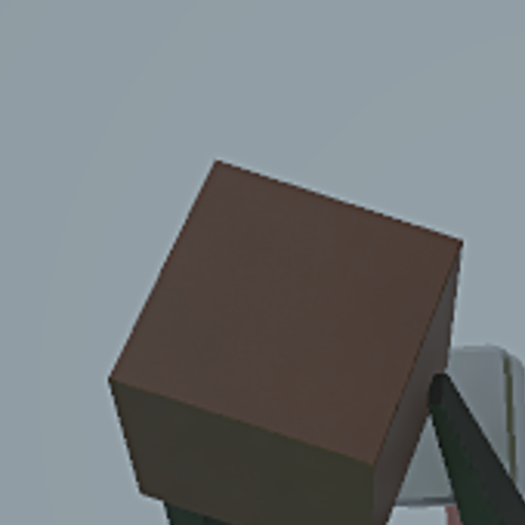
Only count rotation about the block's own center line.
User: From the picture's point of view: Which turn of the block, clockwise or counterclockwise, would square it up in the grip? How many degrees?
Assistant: counterclockwise, 18 deg
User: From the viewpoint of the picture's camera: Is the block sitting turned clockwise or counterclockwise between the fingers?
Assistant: clockwise
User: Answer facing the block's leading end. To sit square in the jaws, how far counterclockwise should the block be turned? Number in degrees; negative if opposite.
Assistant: 18
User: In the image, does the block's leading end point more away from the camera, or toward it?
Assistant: toward
